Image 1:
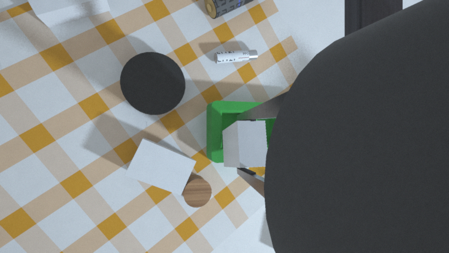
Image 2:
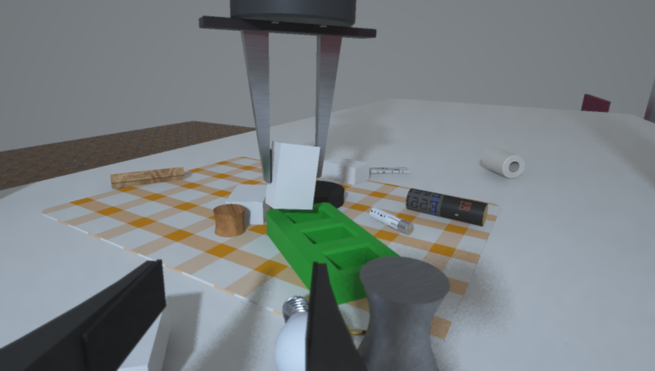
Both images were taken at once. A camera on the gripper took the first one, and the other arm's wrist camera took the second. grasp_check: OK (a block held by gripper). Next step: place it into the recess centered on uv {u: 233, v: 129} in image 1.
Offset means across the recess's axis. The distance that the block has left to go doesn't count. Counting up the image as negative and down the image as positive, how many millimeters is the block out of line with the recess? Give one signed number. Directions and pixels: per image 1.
+17 mm

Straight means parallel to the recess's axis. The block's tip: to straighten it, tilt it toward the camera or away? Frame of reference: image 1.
Toward, by 8°.

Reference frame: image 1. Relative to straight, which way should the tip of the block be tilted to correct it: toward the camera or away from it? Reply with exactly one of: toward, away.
toward

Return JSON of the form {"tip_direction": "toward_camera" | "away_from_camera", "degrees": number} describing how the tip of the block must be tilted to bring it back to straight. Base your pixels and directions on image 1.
{"tip_direction": "toward_camera", "degrees": 8}

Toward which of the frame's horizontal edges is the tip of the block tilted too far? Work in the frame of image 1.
Toward the bottom edge

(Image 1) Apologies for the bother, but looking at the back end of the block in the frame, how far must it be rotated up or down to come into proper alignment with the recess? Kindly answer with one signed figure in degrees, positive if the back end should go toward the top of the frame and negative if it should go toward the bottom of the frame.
-8°

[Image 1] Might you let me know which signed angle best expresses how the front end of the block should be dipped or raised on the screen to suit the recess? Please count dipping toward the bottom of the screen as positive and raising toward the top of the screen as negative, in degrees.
-8°
